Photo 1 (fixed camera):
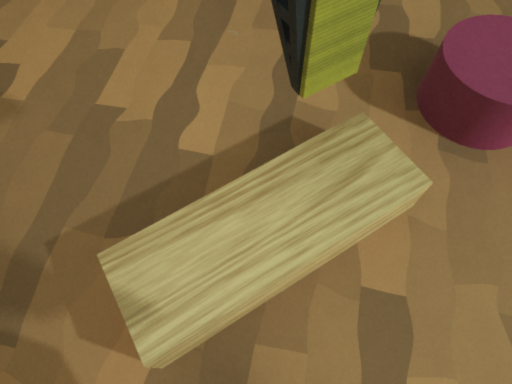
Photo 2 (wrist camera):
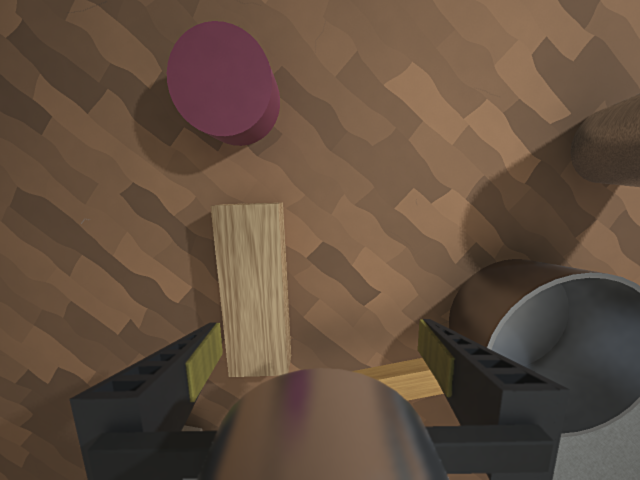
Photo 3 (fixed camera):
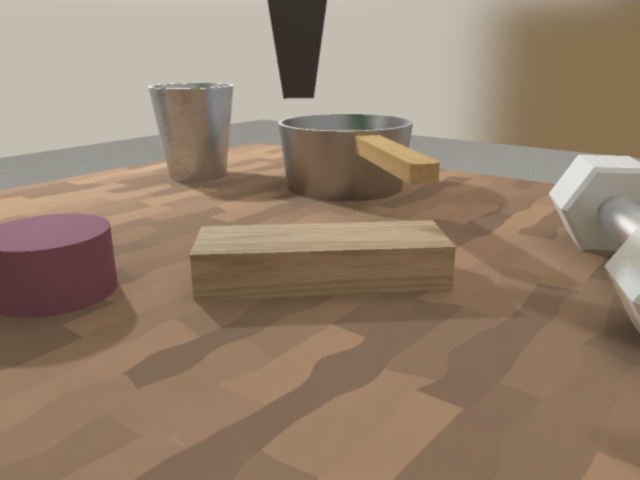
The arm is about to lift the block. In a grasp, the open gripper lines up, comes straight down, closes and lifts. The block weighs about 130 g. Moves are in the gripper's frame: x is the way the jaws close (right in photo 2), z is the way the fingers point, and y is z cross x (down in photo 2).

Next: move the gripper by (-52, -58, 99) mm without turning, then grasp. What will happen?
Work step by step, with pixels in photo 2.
Open fingertips: (196, 210) and (314, 208)
Their height above the table: 9 mm
Way in: clear.
The fingers overlap it by 18 mm from their tips.
Width at the pads: 51 mm
Once gripped, the pads press on it head-on.
Weight: about 130 g
Center of mass: (255, 289), 71 mm horizontally from the middle of where it's gripped
The pads can hold that.
Answer: It's held firmly, and lifts cleanly.
